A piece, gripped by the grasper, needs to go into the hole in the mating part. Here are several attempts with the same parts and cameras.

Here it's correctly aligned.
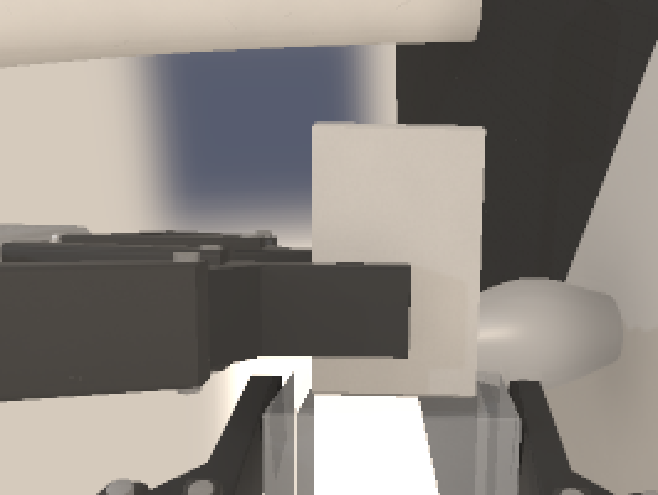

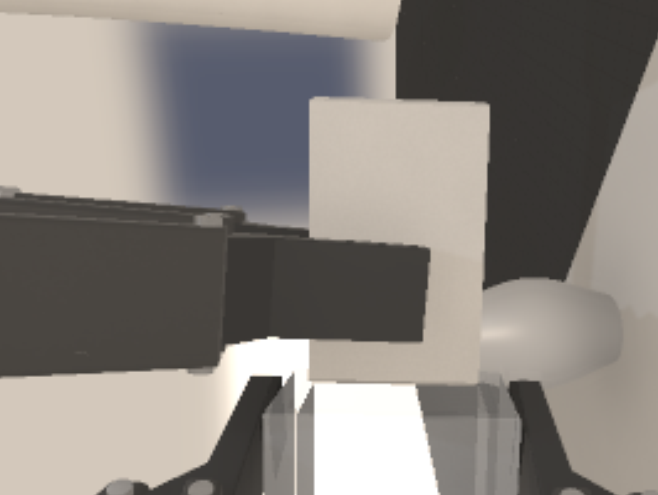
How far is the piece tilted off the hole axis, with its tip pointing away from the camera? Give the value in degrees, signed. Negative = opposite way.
-1
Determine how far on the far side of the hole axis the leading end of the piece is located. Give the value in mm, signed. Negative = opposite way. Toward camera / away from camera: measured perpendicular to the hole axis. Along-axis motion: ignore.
-5.7
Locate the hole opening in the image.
(395, 390)
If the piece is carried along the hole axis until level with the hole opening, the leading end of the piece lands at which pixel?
(393, 397)
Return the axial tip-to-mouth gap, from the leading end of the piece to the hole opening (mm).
5.7 mm

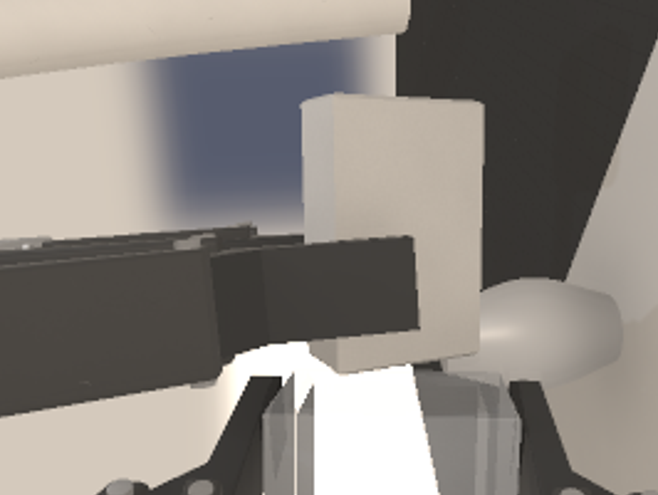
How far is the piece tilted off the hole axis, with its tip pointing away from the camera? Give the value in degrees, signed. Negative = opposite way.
2
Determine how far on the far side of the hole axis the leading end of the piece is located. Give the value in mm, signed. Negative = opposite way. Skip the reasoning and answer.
4.1
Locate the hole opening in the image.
(395, 390)
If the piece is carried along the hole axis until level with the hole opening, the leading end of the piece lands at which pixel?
(393, 385)
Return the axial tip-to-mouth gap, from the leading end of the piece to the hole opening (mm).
7.5 mm

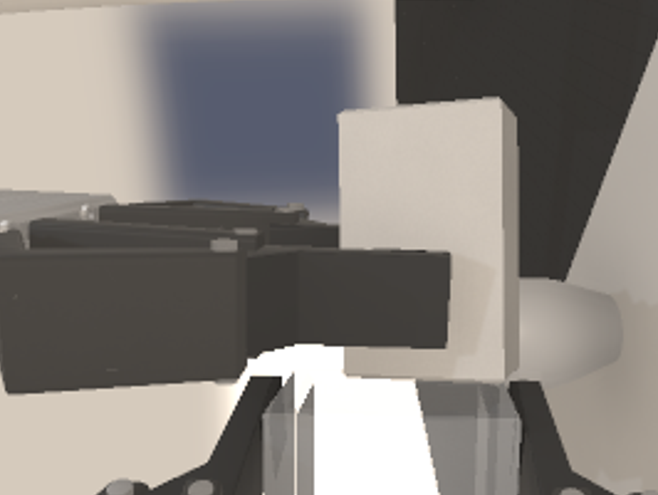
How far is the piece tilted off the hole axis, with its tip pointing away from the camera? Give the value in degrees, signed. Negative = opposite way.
-6
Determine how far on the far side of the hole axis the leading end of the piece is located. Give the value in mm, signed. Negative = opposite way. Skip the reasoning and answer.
-4.2
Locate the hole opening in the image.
(395, 390)
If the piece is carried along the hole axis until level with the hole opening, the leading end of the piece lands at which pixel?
(432, 396)
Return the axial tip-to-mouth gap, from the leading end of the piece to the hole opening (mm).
5.4 mm

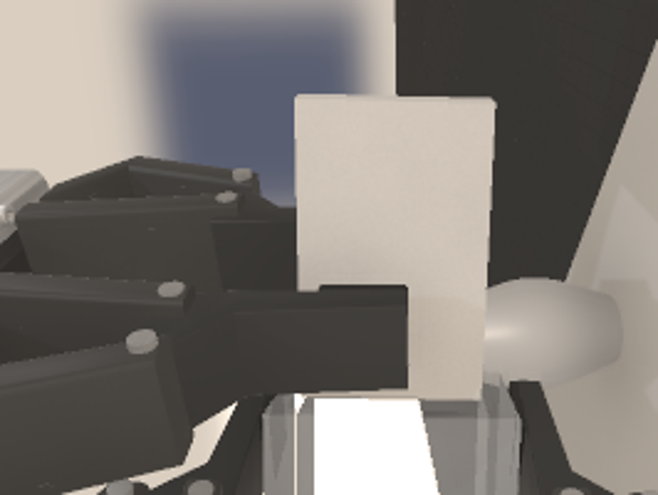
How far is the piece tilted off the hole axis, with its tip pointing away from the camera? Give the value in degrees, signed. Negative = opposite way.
6
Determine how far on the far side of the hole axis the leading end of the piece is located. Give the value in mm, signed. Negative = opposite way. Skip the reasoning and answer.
-13.7
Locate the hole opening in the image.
(395, 390)
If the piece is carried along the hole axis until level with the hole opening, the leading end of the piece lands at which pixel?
(392, 408)
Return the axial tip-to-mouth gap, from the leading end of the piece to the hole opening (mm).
5.8 mm
